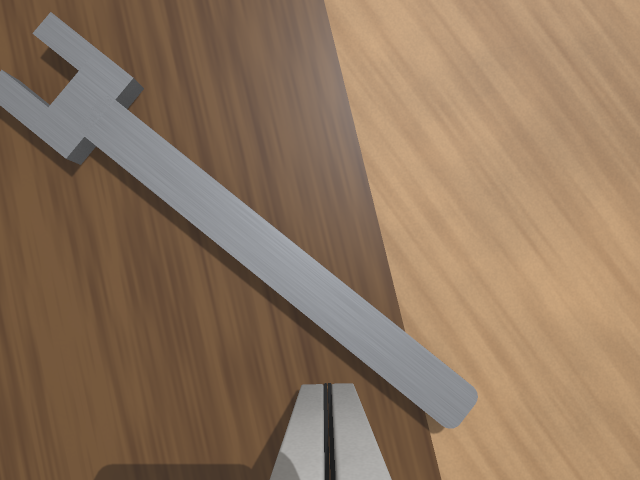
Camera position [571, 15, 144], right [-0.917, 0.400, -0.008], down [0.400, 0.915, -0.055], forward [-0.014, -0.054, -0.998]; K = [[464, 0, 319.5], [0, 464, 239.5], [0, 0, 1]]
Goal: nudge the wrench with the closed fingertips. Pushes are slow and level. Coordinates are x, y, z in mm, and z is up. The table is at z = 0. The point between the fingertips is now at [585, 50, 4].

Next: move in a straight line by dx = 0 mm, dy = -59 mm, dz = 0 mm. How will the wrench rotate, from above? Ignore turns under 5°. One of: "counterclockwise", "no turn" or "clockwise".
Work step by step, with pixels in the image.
The push goes from [327, 391] to [250, 211].
In the image, it goes mostly up.
The center of mass is at [218, 212].
The push's line passes right of the center of mass.
Pushing up, right of the center of mass, turns it counterclockwise.
Answer: counterclockwise

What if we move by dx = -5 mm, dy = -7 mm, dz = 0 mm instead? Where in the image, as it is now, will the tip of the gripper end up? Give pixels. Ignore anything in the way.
[333, 361]
